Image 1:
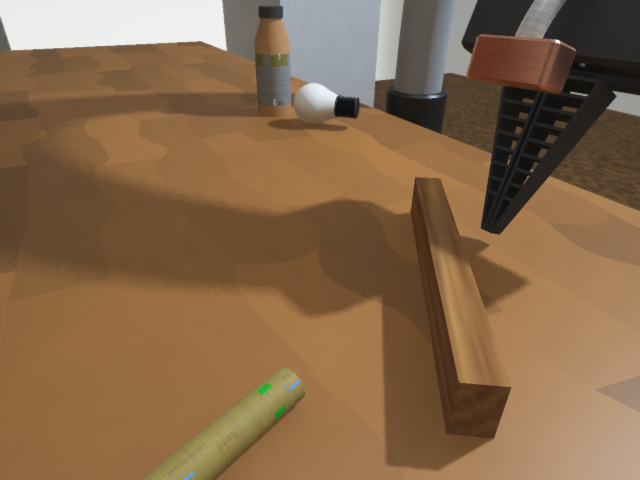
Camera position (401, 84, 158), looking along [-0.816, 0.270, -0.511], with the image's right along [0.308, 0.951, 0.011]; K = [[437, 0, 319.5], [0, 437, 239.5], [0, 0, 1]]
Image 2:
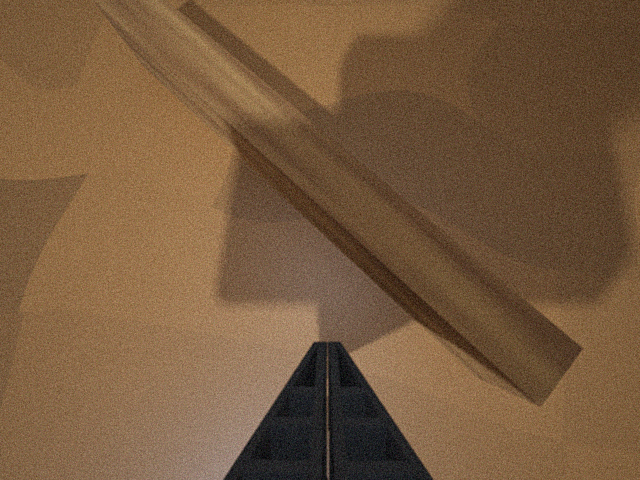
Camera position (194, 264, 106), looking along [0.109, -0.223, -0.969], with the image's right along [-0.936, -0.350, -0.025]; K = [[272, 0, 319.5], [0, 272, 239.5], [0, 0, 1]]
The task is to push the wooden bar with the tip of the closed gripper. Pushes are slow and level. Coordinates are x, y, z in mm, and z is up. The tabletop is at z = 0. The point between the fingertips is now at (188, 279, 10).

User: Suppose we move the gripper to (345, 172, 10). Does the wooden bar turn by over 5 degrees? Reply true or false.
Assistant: false

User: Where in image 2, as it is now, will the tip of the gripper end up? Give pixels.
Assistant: (95, 8)

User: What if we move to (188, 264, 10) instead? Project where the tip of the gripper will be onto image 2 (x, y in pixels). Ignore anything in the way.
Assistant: (342, 316)
